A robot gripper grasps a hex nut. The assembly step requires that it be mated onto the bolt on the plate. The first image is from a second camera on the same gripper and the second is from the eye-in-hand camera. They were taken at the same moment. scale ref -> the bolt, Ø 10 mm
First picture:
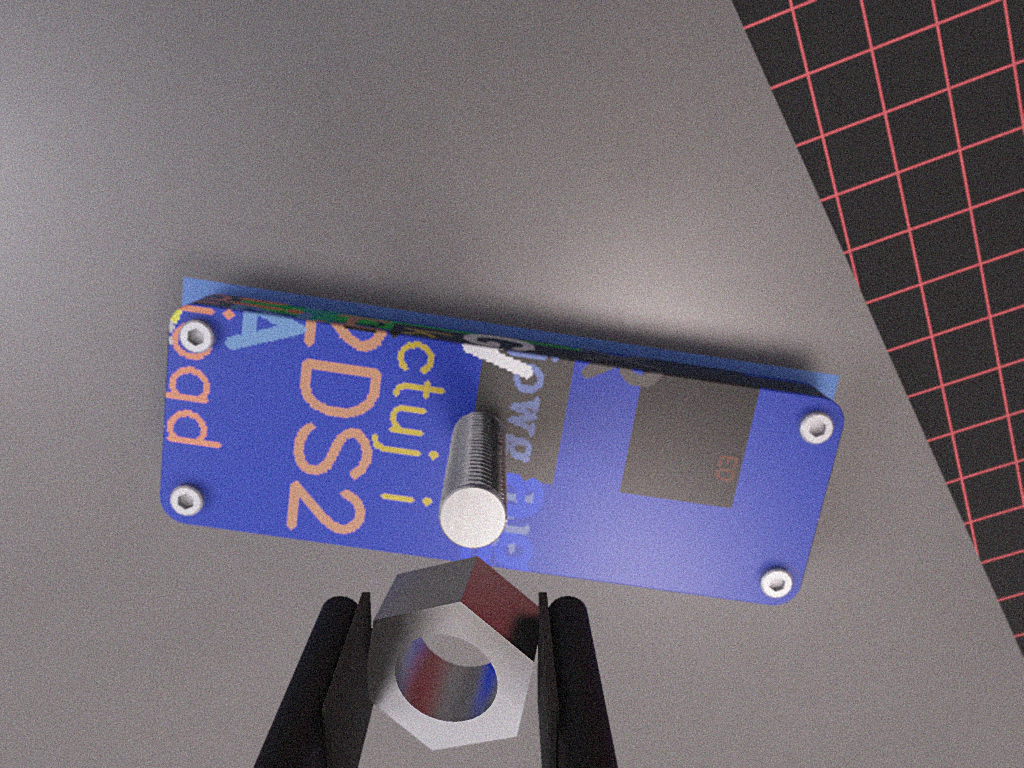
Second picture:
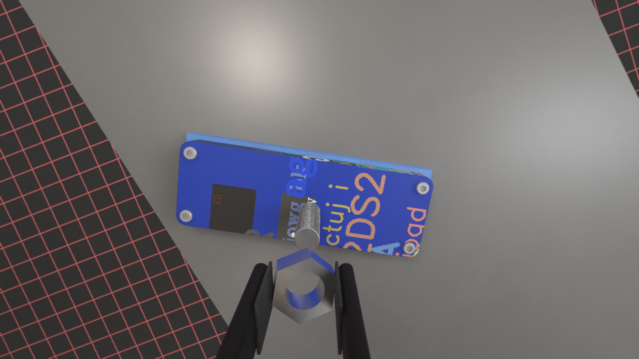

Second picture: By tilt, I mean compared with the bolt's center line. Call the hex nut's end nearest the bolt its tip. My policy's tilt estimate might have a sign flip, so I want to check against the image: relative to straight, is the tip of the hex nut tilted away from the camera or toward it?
The tip is tilted away from the camera.

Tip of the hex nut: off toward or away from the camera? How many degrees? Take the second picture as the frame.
Away, 6°

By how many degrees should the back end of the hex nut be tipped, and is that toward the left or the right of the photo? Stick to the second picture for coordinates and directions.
9°, toward the left.
